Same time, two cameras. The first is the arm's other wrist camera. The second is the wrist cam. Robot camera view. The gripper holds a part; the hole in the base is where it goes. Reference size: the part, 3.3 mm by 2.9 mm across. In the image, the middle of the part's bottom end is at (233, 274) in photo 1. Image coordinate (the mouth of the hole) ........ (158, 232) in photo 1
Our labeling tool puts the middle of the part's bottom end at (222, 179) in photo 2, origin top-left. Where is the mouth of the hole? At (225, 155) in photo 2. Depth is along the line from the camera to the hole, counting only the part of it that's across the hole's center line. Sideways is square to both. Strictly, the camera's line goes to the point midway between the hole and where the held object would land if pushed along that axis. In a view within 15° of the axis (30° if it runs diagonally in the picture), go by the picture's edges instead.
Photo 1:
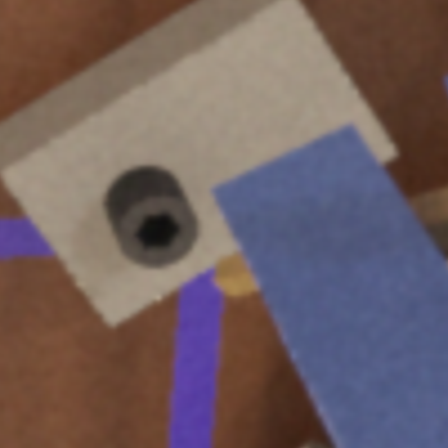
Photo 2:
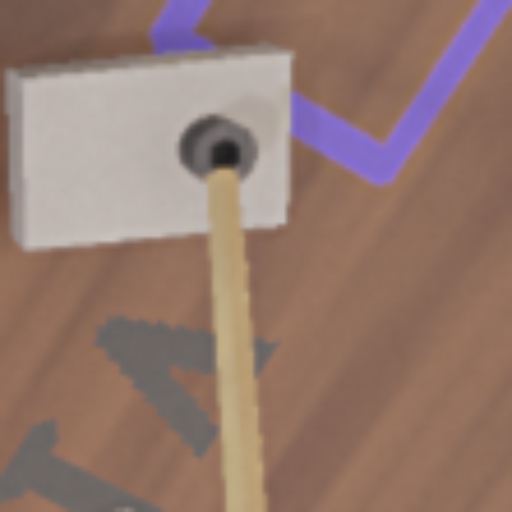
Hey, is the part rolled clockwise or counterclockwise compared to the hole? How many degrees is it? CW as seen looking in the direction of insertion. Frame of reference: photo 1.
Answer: Unclear from this view: somewhere between 13 degrees clockwise and 17 degrees counterclockwise. A closer look or another angle would help.
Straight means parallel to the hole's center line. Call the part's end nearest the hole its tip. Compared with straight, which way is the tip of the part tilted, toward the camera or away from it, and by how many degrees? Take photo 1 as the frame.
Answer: Away from the camera, 33°
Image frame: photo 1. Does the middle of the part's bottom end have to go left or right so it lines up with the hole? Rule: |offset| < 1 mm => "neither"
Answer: Left
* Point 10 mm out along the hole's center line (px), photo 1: (190, 300)
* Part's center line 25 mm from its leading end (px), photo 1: (295, 258)
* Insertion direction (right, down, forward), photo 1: [-0.07, -0.35, 0.93]
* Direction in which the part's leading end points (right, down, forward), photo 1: [0.05, 0.22, 0.97]
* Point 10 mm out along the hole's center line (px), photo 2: (262, 174)
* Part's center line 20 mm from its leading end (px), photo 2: (234, 339)
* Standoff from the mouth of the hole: 10.1 mm
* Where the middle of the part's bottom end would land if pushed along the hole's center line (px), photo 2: (188, 159)
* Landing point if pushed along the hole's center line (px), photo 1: (199, 207)
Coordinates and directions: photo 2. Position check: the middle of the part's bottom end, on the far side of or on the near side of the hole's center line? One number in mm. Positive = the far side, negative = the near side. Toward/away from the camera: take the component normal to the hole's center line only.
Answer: -3.2
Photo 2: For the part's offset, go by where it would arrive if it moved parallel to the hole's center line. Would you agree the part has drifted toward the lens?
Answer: Yes
